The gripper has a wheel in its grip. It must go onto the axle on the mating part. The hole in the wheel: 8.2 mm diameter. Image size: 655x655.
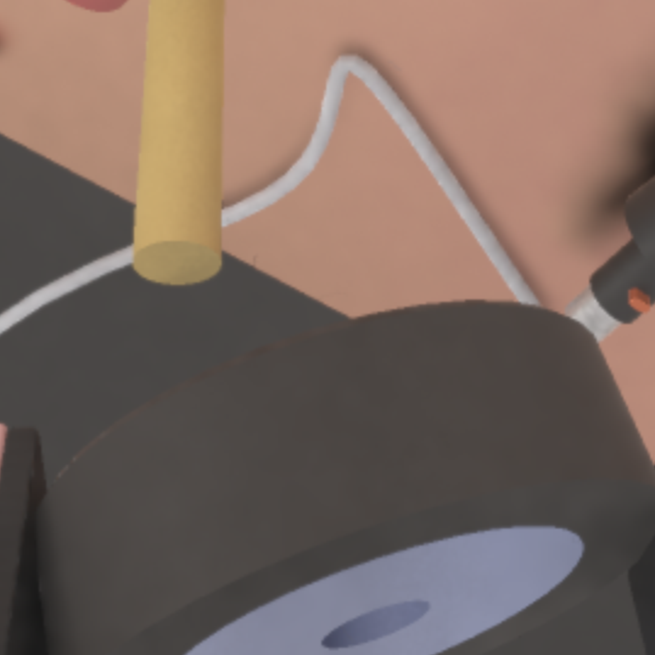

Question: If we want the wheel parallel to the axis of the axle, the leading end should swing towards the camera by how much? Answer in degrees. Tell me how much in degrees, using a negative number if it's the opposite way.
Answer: -1
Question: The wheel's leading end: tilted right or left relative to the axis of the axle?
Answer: Left
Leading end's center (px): (323, 446)
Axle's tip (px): (176, 263)
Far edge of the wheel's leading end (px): (312, 542)
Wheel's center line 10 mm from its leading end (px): (365, 586)
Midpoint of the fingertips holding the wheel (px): (347, 501)
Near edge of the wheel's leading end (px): (339, 316)
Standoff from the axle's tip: 15.4 mm
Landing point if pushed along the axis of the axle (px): (315, 260)
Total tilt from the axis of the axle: 15 degrees
